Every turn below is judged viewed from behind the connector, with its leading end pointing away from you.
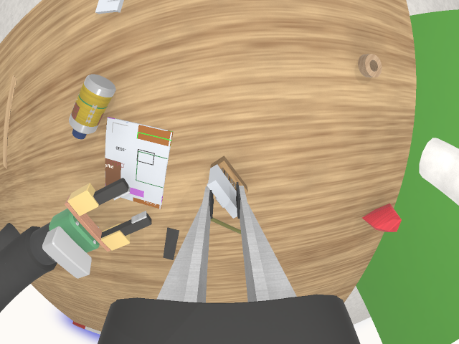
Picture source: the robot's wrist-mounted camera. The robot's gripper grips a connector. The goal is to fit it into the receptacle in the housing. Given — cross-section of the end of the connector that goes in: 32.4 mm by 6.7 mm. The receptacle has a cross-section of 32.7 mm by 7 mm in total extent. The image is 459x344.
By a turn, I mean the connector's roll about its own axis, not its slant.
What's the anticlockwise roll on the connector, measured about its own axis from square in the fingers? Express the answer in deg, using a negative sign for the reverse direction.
32
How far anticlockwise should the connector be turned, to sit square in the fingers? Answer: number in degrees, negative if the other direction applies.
-32
